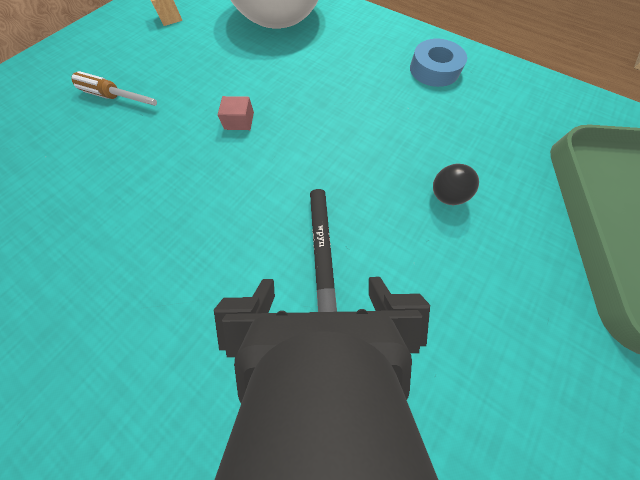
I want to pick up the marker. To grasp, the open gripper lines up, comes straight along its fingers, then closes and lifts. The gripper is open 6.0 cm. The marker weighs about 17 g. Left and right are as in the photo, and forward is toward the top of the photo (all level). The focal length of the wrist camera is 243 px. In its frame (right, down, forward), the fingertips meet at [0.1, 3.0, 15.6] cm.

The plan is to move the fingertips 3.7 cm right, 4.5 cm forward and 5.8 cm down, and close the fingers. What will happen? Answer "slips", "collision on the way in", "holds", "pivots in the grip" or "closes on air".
collision on the way in

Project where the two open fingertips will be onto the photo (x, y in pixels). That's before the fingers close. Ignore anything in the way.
[328, 250] and [393, 249]

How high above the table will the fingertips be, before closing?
0.9 cm

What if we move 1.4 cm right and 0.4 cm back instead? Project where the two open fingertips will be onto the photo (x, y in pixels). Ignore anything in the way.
[296, 294] and [391, 292]

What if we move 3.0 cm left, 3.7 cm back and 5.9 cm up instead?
[155, 359] and [321, 356]

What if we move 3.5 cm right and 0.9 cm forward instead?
[328, 273] and [420, 271]

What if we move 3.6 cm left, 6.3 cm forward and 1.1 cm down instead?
[236, 210] and [313, 208]

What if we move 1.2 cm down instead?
[278, 290] and [364, 288]

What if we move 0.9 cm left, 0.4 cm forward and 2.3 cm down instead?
[269, 287] and [350, 286]

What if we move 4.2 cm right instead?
[340, 287] and [433, 285]
